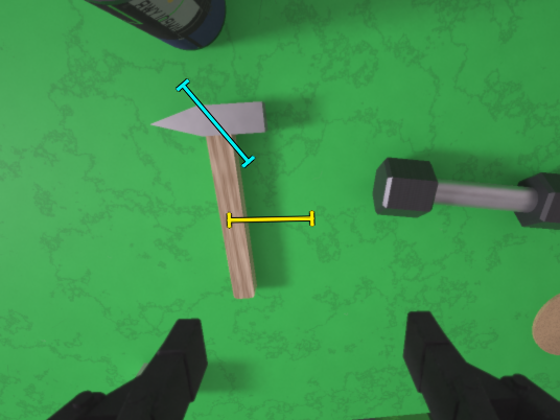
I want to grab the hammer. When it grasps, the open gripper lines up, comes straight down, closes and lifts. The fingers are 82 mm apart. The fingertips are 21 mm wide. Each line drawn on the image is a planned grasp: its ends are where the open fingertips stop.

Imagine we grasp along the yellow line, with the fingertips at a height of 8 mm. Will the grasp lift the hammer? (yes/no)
no
